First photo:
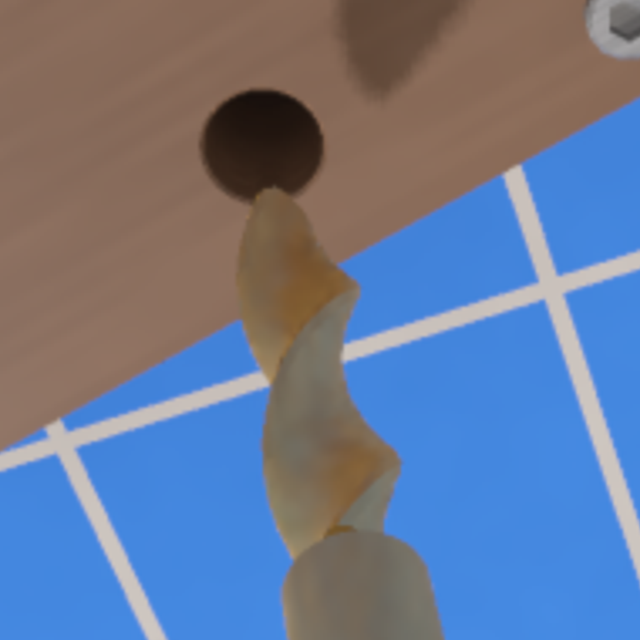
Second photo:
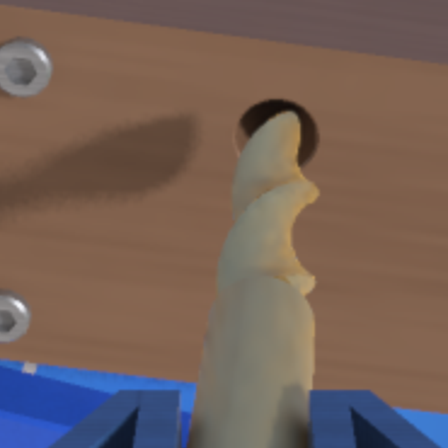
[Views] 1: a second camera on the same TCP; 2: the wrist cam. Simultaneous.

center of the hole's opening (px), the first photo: (263, 147)
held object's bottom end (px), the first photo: (288, 236)
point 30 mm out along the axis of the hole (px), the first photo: (258, 373)
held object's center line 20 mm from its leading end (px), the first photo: (322, 412)
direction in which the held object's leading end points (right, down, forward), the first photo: [-0.13, -0.58, 0.80]
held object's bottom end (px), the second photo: (279, 148)
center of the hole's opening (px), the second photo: (275, 137)
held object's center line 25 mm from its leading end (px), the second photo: (267, 260)
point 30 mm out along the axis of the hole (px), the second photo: (275, 299)
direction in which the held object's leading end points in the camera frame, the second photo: [0.05, -0.39, 0.92]
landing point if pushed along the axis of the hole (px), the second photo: (279, 110)
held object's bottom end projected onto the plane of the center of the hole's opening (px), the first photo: (288, 181)
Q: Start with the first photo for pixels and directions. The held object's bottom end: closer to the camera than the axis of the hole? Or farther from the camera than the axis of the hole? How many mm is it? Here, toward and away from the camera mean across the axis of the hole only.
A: 2.3 mm farther
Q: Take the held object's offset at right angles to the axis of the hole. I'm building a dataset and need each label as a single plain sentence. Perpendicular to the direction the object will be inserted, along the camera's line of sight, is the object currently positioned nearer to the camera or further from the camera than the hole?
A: It is positioned further from the camera.
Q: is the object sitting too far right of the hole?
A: yes
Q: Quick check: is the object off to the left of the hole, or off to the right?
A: It's off to the right.
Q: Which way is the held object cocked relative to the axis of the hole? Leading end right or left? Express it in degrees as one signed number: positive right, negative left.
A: -5
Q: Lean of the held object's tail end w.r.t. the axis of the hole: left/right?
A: right
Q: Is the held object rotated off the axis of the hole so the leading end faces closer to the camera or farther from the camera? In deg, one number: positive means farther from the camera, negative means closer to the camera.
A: -3
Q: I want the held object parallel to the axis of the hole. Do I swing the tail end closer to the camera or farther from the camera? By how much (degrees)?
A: 3° closer
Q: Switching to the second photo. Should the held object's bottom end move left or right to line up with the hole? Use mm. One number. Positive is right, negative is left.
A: -0.3
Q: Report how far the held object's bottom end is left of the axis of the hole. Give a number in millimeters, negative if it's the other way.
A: -0.3
